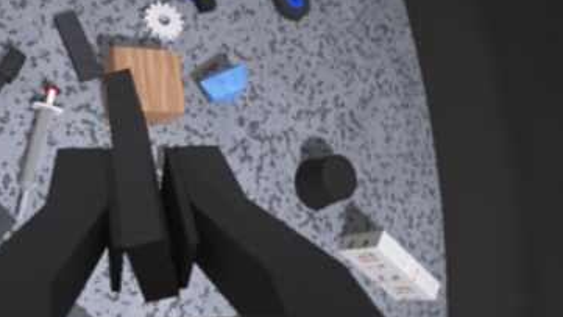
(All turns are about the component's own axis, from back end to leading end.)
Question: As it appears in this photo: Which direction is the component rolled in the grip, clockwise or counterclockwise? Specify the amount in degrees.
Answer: 18 degrees counterclockwise
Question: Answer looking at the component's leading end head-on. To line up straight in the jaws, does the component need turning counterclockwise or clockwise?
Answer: counterclockwise
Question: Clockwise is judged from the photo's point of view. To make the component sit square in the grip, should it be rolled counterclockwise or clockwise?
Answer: clockwise
